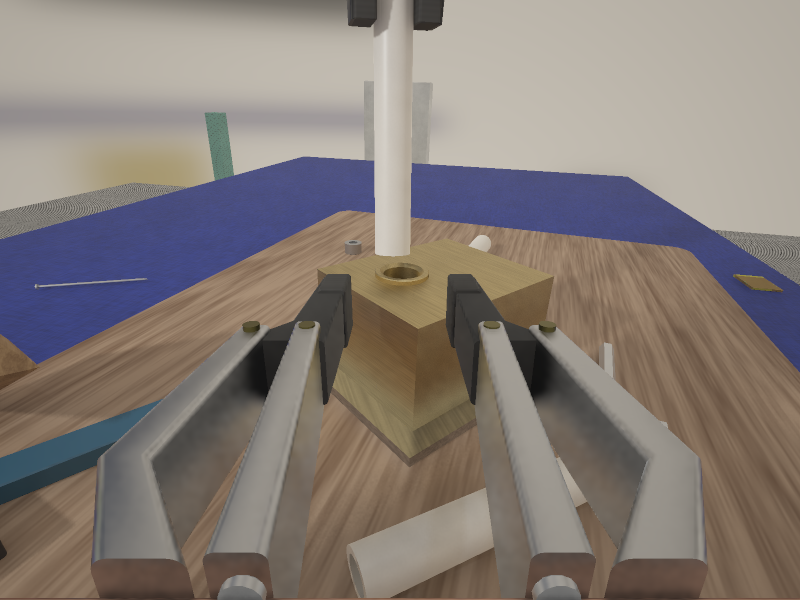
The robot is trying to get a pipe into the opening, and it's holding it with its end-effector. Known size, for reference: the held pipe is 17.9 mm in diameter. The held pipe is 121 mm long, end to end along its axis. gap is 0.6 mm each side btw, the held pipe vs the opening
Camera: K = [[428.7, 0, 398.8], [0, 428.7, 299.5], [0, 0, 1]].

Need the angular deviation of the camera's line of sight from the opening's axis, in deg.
68.6°
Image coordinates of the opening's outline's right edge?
(420, 270)
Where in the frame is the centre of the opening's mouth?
(401, 270)
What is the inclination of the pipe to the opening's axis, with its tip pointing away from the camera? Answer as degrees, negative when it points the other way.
-10.1
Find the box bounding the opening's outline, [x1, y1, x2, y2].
[383, 263, 420, 277]
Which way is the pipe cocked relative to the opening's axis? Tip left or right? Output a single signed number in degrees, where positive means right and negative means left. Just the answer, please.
1.3
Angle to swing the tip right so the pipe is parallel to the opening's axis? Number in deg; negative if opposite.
-1.3
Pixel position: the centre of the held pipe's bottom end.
(392, 253)
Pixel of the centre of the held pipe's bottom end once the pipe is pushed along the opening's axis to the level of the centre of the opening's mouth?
(392, 269)
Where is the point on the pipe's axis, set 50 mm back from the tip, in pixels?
(392, 150)
